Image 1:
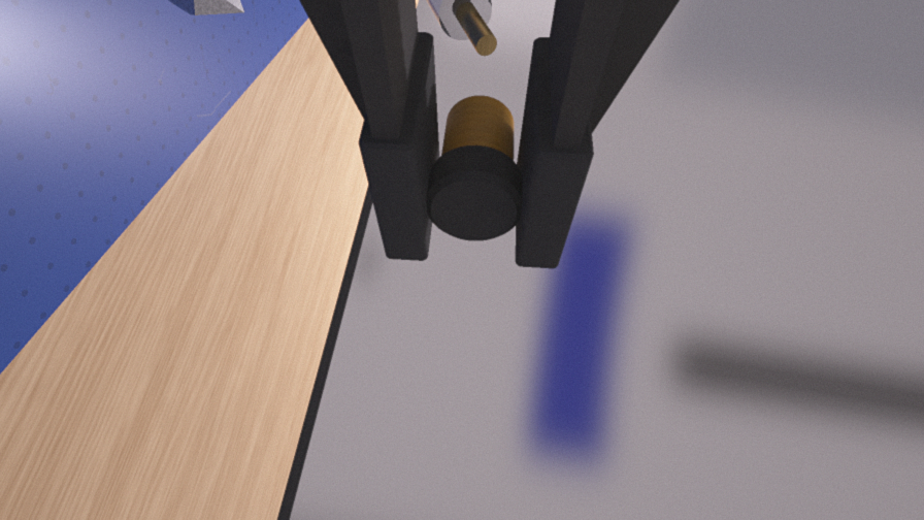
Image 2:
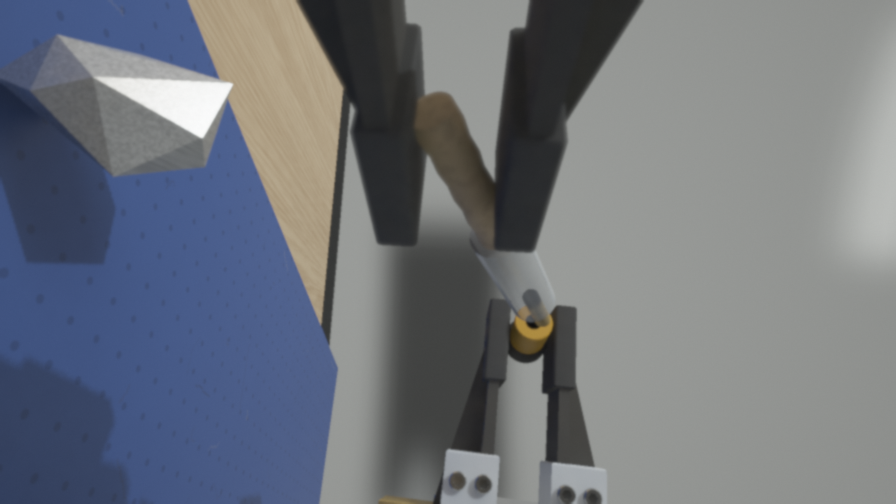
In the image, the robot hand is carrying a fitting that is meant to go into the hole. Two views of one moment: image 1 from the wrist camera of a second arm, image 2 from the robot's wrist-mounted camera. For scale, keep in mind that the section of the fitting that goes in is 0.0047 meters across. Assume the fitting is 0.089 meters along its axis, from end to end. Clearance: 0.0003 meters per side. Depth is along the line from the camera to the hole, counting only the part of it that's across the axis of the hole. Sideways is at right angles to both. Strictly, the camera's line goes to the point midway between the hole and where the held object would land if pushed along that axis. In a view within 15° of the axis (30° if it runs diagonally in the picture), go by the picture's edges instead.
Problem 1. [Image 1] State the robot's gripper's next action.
Swing the fitting's back end 21° right, pivoting on its leading end. Shift the fitting 6.3 mm away from the camera. Then guide it straight in.
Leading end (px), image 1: (486, 45)
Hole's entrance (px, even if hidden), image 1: (480, 124)
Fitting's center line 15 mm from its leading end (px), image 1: (465, 12)
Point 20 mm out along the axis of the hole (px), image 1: (484, 69)
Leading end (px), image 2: (543, 320)
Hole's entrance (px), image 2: (533, 321)
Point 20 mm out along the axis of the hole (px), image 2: (543, 298)
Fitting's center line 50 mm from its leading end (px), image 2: (498, 237)
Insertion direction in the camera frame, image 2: [0.00, 0.48, 0.87]
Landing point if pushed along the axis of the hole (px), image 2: (534, 339)
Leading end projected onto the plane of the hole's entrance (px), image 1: (483, 95)
